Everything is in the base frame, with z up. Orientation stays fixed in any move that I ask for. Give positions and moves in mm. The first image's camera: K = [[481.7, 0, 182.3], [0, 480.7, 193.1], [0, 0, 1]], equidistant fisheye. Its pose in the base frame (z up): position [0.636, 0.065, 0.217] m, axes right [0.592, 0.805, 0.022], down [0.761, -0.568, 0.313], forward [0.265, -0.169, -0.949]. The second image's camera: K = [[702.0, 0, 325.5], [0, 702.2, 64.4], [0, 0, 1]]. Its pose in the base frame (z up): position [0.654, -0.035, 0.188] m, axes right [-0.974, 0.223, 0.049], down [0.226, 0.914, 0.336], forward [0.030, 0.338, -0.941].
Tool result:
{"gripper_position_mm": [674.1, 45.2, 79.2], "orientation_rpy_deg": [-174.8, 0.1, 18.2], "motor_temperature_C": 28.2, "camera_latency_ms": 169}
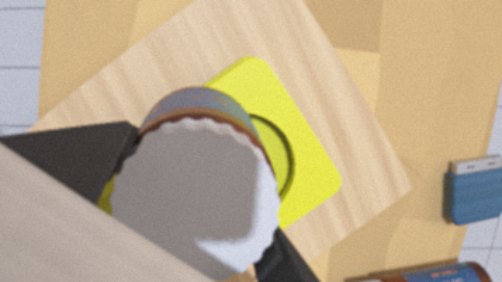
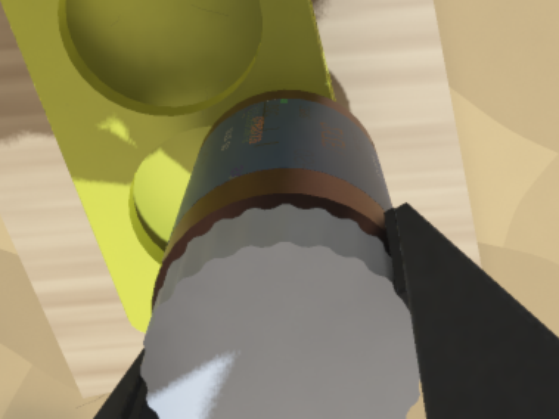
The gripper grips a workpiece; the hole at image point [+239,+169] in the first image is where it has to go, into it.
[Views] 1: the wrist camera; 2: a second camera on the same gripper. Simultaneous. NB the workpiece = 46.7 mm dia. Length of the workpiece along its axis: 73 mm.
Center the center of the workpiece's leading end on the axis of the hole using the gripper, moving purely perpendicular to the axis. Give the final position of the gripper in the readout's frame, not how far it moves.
[694.1, 52.3, 79.2]
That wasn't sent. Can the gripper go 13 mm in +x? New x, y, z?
[687.1, 45.2, 79.2]
